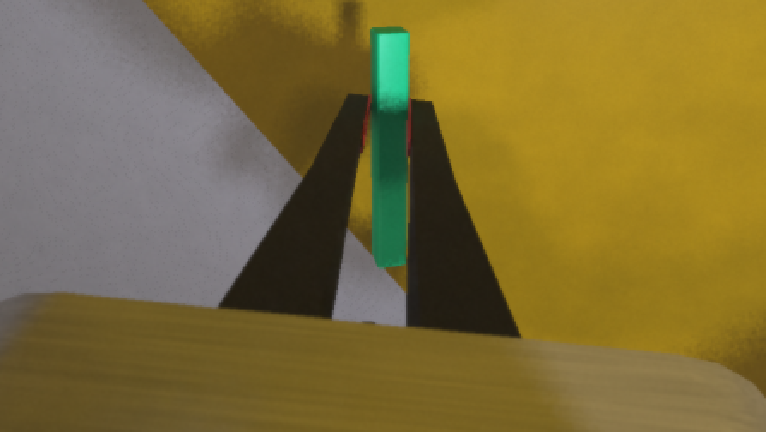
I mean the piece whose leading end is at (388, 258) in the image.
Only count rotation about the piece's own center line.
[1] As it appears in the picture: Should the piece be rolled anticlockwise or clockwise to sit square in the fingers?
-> clockwise

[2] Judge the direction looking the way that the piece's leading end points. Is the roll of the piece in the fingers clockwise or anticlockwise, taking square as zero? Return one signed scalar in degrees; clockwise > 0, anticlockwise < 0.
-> -17

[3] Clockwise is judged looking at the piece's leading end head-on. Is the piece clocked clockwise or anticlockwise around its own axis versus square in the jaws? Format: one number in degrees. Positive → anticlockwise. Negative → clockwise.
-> -17

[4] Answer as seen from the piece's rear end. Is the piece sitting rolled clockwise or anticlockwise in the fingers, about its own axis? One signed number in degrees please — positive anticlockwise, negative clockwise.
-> 17

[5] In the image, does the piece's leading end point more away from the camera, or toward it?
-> away
